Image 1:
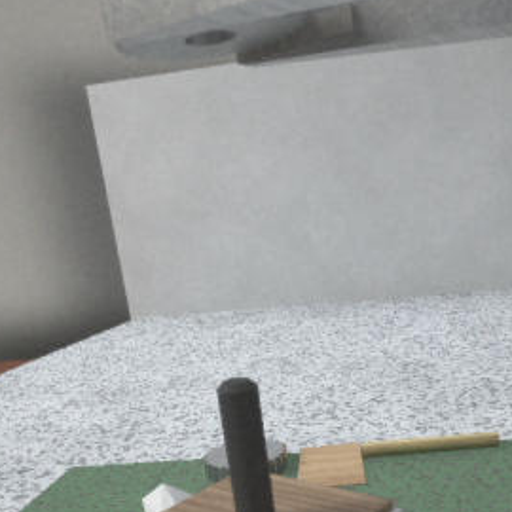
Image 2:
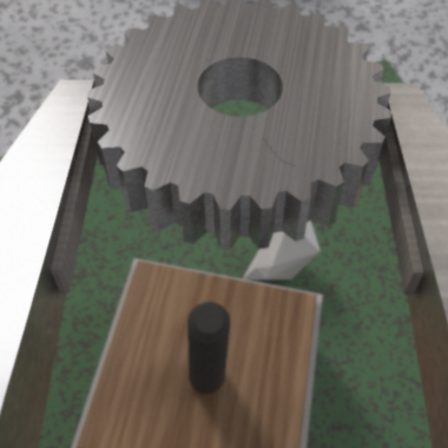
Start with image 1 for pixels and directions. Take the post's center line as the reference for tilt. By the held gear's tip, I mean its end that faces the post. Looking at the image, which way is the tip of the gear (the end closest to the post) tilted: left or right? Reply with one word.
right
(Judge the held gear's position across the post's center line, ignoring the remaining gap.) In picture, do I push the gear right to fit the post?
No
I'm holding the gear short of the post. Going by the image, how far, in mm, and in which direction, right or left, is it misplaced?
6 mm, right
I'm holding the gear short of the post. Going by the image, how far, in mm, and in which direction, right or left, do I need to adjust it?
6 mm, left
